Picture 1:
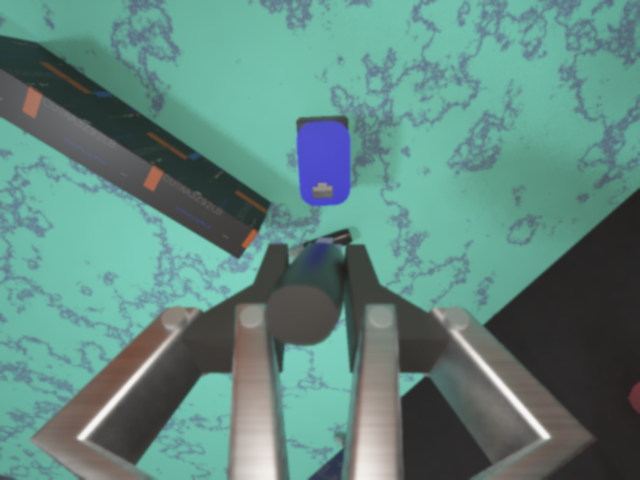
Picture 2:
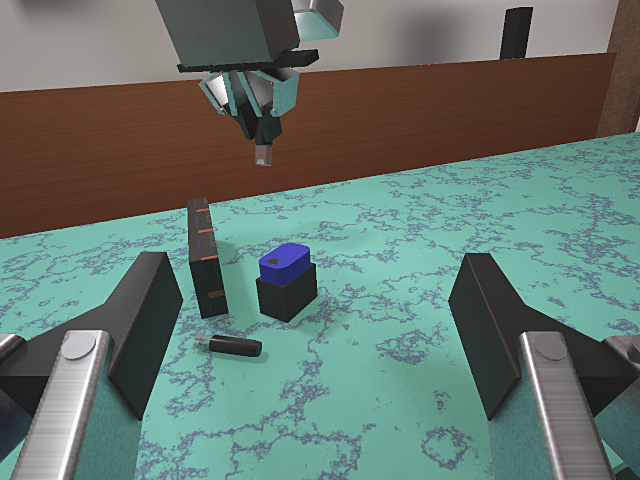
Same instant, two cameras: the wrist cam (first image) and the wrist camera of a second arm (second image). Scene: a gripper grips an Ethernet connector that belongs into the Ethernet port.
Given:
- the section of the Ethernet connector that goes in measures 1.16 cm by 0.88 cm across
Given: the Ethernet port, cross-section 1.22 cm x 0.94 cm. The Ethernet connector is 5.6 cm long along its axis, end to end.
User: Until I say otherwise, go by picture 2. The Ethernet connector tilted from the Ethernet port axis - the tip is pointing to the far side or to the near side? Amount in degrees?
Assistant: near side, 17 deg

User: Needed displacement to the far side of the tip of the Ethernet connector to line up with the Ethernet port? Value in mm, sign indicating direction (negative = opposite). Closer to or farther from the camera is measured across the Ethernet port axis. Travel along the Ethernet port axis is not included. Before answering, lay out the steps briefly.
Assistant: Picture 2: tip at (263, 165), Ethernet port at (272, 261)
Picture 1: tip at (325, 252), Ethernet port at (322, 192)
Let g be the gap along the axis, d the offset away from picture 2's camera, and s the offset to the right in picture 2
s ≈ 1.9 mm
In picture 2 it looks 76.7 mm out along the axis: 0.89 g + 0.46 d = 76.7
In picture 1 it looks 21.5 mm out along the axis: 0.29 g - 0.72 d - 0.63 s = 21.5
Solving: g = 84.8 mm, d = 2.6 mm
Answer: -2.6

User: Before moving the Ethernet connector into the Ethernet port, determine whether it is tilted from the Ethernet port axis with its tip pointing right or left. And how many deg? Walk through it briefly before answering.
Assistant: Tip at (263, 165)
20 mm back along its center line: (264, 139)
If it were straight, that would be at (260, 139)
The difference has a component of 3.5 px right
At about 1.3 px/mm, that's 3.5 / 1.3 = 2.7 mm
Its tail end leans asin(2.7 / 20) = 8° that way, so its tip points left
Answer: left, 8 deg
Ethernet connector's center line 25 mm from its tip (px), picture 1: (318, 270)
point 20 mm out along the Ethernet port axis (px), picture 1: (323, 202)
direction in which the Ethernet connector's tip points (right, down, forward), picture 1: [0.09, -0.15, 0.98]
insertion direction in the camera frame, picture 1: [-0.01, -0.44, 0.90]
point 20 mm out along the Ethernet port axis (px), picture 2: (270, 241)
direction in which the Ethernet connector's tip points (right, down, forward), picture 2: [-0.04, 0.99, 0.14]
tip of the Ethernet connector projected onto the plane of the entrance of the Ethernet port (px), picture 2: (274, 260)
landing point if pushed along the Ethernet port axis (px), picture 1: (322, 187)
